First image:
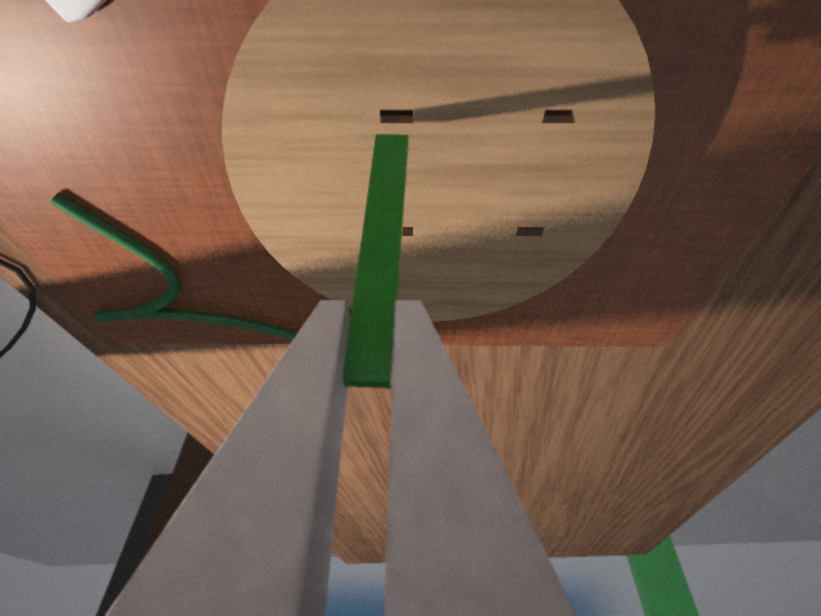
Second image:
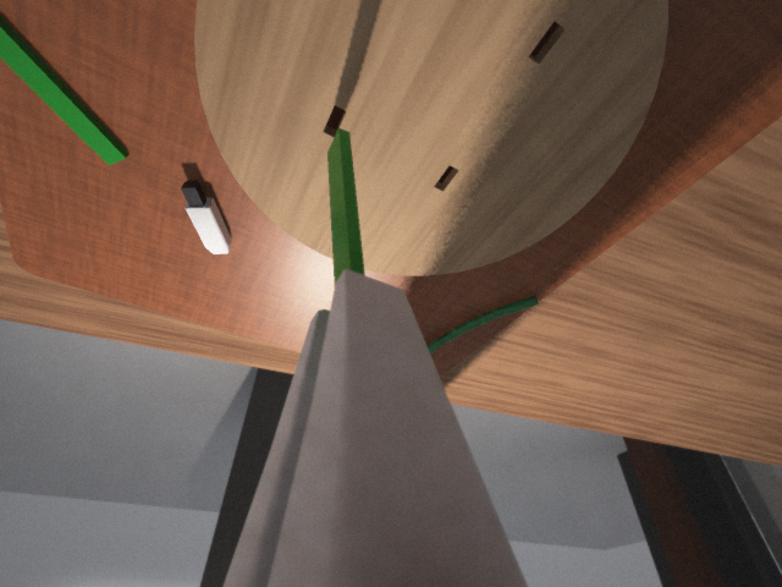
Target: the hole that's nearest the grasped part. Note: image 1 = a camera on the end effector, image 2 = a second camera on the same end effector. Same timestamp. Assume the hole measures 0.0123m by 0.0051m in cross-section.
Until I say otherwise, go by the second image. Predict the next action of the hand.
Tilt the grasped part's back end 10° to the left and 5° nearer to the camera, pivoting on its tip. Move the grasped part 3.0 mm to the left and 2.0 mm nearer to the camera. Then slide it straight in.

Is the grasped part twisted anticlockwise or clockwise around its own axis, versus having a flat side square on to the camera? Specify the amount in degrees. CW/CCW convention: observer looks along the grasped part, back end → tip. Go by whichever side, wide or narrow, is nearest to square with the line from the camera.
clockwise, 27°
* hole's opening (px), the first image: [396, 116]
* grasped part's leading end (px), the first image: [392, 139]
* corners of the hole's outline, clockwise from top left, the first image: [379, 109], [413, 109], [413, 123], [380, 123]
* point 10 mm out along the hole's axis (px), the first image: [396, 129]
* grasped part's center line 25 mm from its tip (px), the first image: [387, 188]
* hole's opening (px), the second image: [334, 121]
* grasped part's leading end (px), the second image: [338, 142]
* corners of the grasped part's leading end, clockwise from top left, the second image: [338, 127], [349, 132], [337, 156], [327, 152]
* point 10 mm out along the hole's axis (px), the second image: [331, 134]
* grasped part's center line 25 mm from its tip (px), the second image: [341, 186]
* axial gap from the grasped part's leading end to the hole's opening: 10.9 mm
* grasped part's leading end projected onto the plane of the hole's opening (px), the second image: [341, 128]
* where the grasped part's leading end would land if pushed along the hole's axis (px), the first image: [393, 125]

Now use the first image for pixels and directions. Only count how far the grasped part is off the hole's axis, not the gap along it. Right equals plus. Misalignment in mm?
-1.1 mm
